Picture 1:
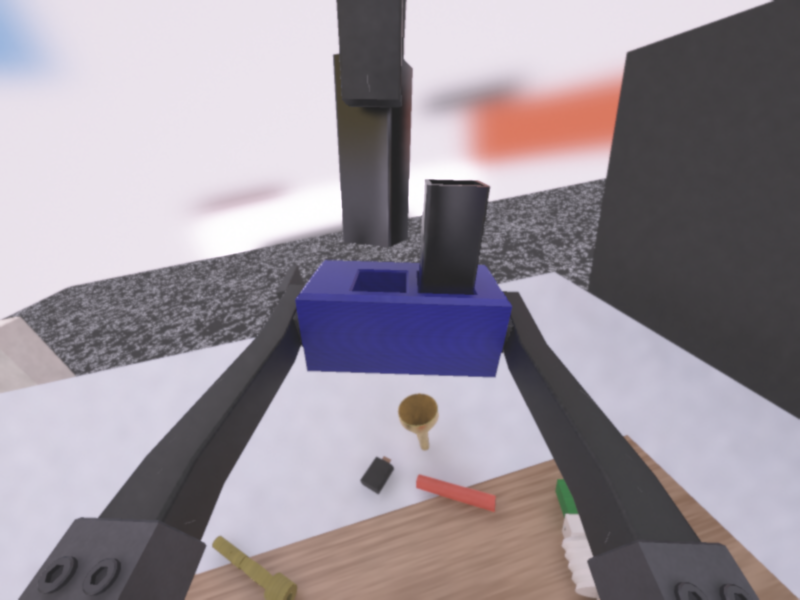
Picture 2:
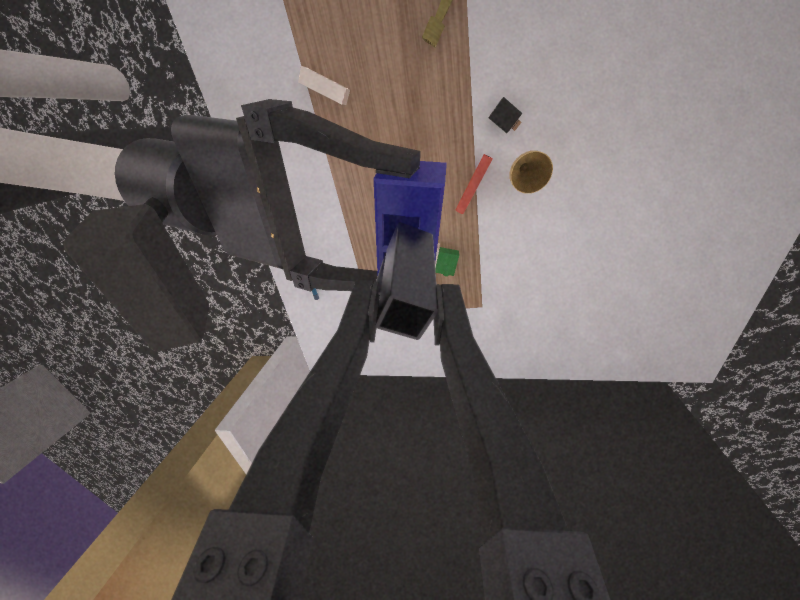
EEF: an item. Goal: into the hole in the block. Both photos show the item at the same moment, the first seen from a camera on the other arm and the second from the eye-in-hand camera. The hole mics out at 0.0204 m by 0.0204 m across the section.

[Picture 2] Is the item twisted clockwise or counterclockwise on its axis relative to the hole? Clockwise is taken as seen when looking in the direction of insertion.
clockwise
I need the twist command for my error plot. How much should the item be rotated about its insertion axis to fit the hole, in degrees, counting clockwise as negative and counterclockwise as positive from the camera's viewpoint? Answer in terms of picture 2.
19.9°
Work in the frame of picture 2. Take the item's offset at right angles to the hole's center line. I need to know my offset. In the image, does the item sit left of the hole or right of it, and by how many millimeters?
Right of it, 6.1 mm
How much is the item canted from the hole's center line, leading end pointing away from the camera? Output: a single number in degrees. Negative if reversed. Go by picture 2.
1.3
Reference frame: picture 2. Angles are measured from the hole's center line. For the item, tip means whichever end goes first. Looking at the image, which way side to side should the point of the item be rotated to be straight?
Right
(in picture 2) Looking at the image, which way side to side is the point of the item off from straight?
Left
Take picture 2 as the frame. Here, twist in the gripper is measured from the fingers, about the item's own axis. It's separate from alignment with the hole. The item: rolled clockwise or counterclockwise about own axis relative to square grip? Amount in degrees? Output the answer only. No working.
19.9° clockwise
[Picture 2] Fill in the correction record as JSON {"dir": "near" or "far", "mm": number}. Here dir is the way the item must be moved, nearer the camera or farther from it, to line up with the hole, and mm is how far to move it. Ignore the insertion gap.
{"dir": "far", "mm": 3.3}
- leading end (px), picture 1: (376, 240)
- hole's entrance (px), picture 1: (381, 279)
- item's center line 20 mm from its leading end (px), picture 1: (376, 185)
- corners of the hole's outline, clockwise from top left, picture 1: (359, 269), (406, 270), (406, 291), (351, 290)
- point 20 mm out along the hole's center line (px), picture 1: (380, 230)
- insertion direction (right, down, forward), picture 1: [-0.02, 0.88, 0.47]
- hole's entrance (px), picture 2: (400, 232)
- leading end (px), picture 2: (409, 243)
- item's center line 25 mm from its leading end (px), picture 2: (407, 271)
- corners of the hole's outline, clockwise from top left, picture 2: (383, 215), (419, 218), (417, 249), (384, 246)
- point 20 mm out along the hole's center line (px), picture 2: (395, 251)
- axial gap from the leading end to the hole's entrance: 14.3 mm
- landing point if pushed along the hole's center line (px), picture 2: (412, 230)
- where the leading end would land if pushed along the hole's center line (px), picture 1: (377, 273)
